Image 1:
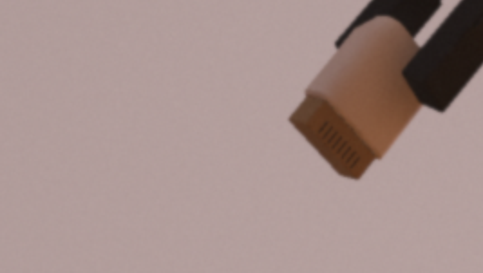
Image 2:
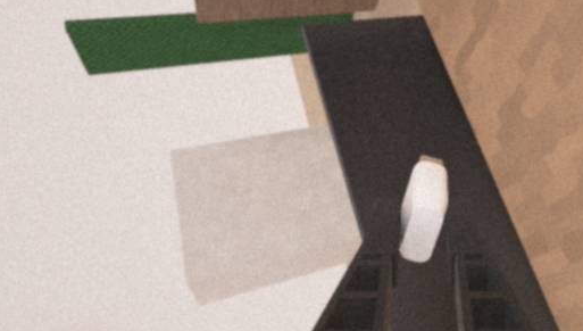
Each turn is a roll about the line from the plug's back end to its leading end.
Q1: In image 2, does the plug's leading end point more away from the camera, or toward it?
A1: away

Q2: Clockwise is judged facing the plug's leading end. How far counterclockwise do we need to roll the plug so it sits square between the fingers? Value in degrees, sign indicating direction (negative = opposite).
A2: -16
